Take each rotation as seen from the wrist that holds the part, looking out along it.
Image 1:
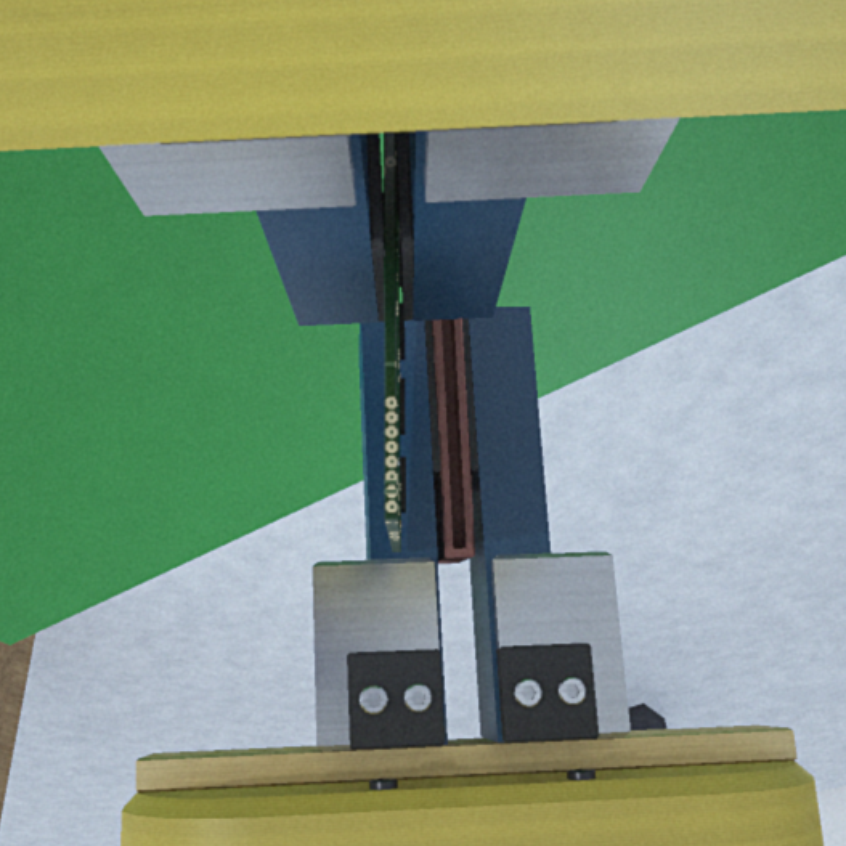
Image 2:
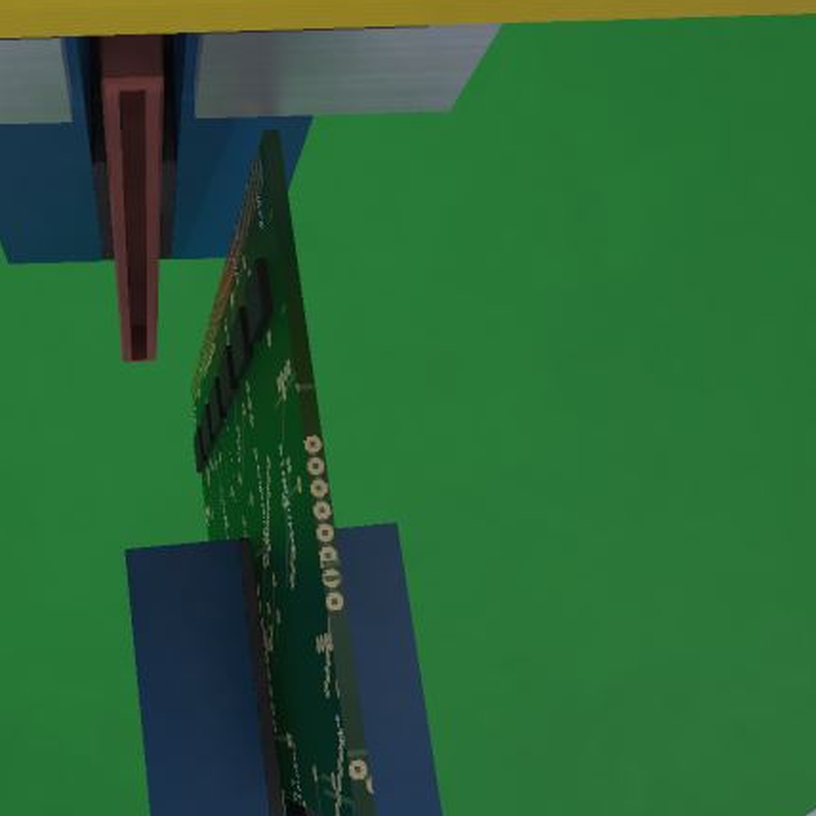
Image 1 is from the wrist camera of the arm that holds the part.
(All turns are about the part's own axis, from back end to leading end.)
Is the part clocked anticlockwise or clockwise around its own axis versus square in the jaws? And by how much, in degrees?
2° clockwise

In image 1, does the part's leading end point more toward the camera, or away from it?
away

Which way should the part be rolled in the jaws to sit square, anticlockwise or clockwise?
anticlockwise
